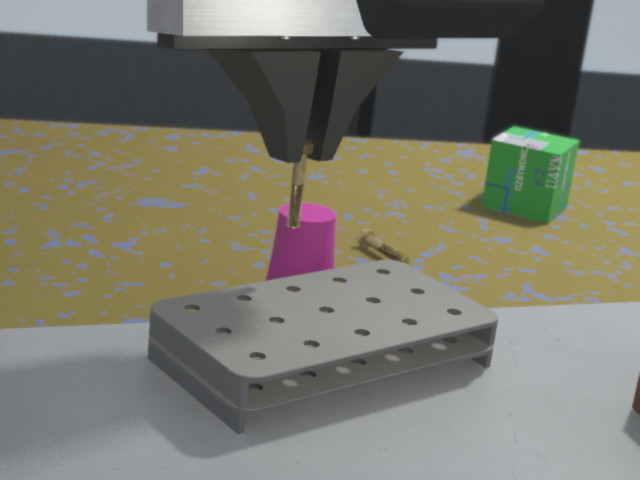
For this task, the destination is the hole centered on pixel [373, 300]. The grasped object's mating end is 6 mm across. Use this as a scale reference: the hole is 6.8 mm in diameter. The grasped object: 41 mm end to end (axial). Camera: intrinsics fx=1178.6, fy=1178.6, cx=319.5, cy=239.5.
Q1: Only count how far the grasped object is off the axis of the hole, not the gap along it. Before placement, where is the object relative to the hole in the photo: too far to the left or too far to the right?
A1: It's too far to the left.

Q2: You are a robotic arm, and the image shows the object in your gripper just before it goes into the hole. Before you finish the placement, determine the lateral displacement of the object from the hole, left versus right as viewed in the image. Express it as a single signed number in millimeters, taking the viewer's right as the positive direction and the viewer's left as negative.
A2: -40 mm

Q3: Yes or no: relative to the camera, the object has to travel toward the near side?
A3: Yes

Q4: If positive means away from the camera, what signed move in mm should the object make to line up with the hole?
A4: -13 mm
